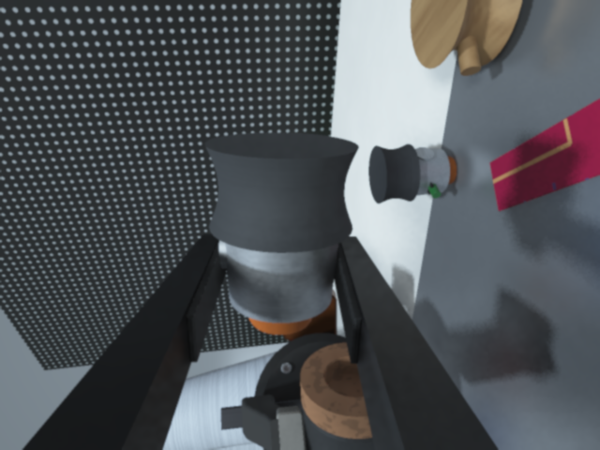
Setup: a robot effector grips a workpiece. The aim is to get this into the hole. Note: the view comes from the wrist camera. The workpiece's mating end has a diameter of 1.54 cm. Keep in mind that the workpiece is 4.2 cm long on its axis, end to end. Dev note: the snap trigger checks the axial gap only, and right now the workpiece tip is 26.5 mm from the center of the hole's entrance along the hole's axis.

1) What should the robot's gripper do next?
Tilt the workpiece's rear end 4 degrees to the left, pivoting on its leading end. Shift the workpiece 18.6 mm to the right and 10.2 mm further from the camera. Then push it straight in.
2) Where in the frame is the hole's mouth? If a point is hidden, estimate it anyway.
[353, 375]
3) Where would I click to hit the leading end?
[280, 316]
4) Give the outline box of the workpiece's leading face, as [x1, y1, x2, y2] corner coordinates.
[250, 301, 310, 334]
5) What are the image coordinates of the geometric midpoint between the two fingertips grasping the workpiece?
[280, 250]
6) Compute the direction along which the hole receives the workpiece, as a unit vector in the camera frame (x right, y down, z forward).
[0.04, 0.94, 0.35]
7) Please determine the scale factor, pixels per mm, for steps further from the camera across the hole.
2.4
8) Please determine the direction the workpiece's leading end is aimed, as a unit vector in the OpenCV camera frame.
[-0.03, 0.94, 0.35]
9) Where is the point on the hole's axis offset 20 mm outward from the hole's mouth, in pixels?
[353, 314]
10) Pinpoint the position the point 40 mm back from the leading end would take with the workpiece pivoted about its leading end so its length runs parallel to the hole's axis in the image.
[269, 151]
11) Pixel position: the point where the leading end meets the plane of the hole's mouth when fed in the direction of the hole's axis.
[286, 403]
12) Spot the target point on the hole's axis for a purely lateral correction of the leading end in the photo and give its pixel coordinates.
[353, 293]
